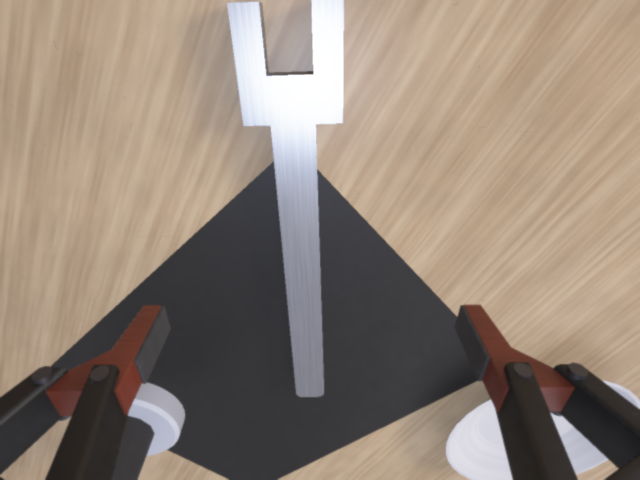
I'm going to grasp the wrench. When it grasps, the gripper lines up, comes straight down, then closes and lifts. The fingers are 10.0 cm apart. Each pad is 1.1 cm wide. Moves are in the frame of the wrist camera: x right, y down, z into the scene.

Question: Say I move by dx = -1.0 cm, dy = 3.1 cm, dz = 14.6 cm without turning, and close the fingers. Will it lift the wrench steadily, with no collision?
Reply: No.

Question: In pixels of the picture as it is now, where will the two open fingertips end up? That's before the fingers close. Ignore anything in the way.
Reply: (235, 317) and (370, 316)

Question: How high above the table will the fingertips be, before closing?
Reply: 0.9 cm
